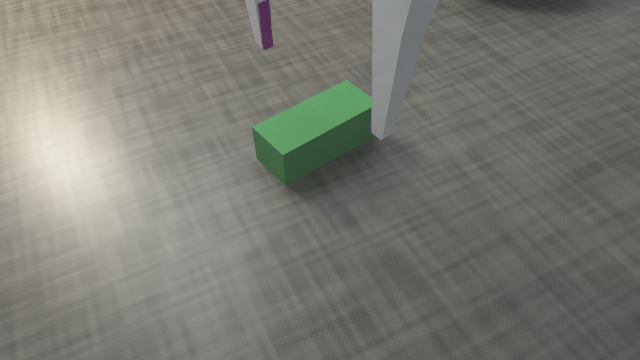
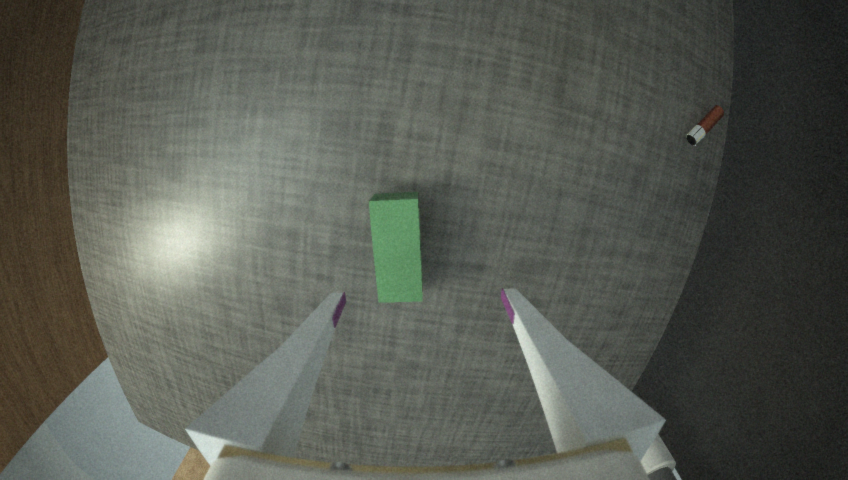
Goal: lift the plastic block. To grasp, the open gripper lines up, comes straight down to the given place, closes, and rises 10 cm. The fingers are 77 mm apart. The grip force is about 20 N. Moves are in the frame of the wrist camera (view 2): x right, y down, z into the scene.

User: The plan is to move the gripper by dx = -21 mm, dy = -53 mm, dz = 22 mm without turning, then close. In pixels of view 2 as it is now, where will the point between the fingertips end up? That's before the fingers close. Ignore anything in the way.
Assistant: (385, 193)

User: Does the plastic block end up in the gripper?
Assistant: No.

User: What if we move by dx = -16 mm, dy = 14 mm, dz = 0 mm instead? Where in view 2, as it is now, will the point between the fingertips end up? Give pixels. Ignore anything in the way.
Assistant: (390, 324)
